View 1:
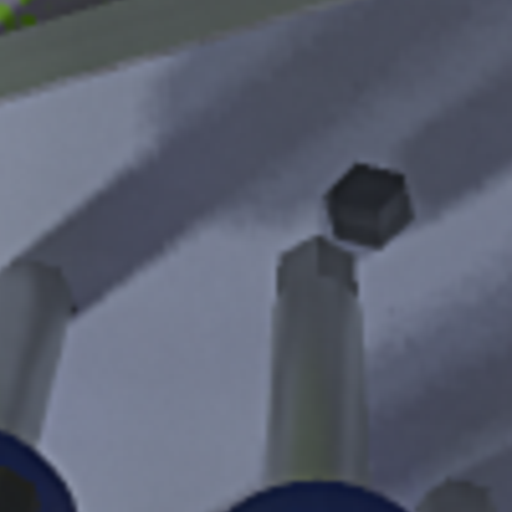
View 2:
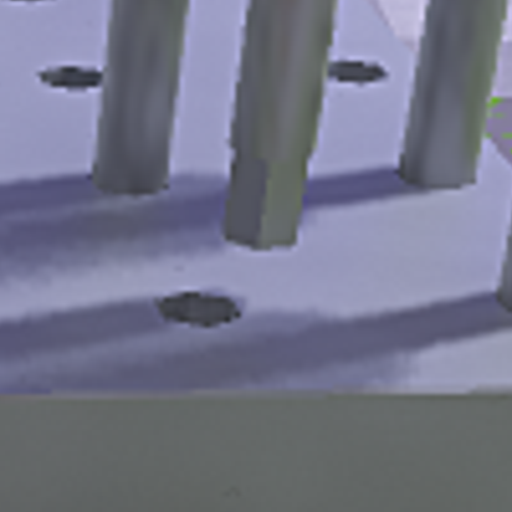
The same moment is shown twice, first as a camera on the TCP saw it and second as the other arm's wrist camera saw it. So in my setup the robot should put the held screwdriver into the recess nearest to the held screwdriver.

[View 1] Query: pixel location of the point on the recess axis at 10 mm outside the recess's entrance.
(371, 245)
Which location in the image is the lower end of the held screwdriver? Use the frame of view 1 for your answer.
(317, 274)
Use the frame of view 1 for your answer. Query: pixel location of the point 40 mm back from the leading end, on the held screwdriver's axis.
(317, 482)
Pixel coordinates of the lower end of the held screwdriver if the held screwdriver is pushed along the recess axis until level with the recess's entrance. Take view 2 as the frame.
(250, 297)
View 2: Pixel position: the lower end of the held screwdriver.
(258, 238)
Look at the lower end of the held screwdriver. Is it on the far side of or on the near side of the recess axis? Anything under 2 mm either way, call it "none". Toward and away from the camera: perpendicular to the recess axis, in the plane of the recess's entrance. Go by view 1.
Far side
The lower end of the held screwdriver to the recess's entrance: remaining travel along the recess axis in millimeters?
7 mm
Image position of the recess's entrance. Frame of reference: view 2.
(198, 308)
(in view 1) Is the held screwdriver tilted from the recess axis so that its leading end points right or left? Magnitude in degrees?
0°
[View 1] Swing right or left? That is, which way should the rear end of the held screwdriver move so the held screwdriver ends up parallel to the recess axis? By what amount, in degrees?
0°
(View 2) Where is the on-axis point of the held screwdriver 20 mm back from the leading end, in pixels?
(285, 51)
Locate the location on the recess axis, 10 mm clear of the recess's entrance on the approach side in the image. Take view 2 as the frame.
(210, 220)
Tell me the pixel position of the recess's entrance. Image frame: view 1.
(368, 206)
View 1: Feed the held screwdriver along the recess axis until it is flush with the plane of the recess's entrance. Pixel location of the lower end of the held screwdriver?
(317, 247)
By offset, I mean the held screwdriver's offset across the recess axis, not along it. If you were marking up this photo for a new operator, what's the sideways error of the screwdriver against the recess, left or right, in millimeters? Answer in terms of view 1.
Left, 5 mm
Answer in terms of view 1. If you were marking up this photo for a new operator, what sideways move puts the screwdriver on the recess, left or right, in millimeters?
Right, 5 mm
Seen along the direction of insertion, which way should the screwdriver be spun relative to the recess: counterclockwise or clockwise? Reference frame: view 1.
It should be spun counterclockwise.
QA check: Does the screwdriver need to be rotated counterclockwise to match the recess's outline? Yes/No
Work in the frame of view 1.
Yes
